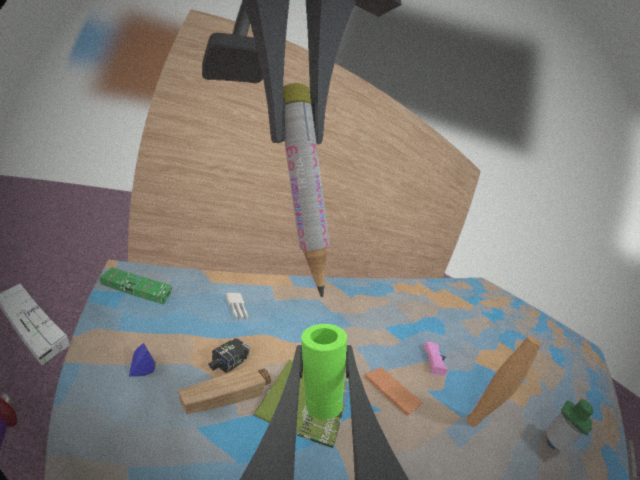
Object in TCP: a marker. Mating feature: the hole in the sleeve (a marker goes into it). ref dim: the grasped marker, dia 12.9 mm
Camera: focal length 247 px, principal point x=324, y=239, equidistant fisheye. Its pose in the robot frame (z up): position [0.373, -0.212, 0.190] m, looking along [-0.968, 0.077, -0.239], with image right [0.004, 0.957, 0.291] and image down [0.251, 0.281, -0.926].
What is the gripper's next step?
Tilt the marker's tail end 7° right and 2° to the near side, pivoting on its leading end. Move the marker 0.9 mm right and 3.8 mm to the near side. Then slide it straight in.
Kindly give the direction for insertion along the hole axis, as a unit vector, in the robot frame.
[0.00, 0.29, -0.96]
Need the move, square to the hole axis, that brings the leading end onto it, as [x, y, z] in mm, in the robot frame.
[3.8, 0.9, 0.3]
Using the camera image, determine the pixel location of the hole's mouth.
x=324, y=335
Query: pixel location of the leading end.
x=322, y=296
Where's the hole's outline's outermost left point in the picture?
x=310, y=335
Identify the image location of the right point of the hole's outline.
x=338, y=335
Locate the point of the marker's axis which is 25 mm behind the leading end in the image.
x=314, y=243
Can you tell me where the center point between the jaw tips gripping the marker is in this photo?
x=297, y=143
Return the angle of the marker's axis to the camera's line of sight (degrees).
65
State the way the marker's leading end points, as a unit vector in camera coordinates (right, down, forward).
[0.13, 0.97, 0.21]
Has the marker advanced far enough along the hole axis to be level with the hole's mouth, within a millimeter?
no
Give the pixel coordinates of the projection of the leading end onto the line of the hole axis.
x=324, y=300
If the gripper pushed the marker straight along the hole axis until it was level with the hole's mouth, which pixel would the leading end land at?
x=322, y=331
